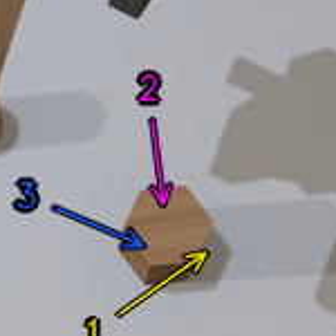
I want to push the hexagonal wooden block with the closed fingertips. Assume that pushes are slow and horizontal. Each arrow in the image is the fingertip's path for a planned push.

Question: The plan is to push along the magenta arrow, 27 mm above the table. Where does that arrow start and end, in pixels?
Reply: From (152, 120) to (163, 203)

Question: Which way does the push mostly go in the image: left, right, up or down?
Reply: down

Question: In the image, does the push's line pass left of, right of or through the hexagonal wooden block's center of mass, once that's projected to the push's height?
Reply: Through it

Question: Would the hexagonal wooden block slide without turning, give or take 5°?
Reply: Yes
